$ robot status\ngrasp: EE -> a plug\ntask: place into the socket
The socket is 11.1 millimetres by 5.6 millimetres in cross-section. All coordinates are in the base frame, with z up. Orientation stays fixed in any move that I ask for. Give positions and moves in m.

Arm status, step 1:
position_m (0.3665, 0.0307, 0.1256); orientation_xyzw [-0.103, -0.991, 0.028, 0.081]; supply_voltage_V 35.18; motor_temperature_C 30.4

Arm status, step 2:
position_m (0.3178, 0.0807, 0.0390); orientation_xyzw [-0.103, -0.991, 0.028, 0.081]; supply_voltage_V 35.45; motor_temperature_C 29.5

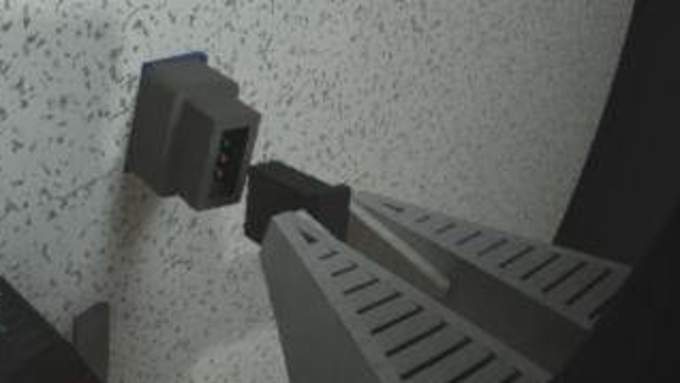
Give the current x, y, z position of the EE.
(0.3178, 0.0807, 0.0390)

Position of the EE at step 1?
(0.3665, 0.0307, 0.1256)
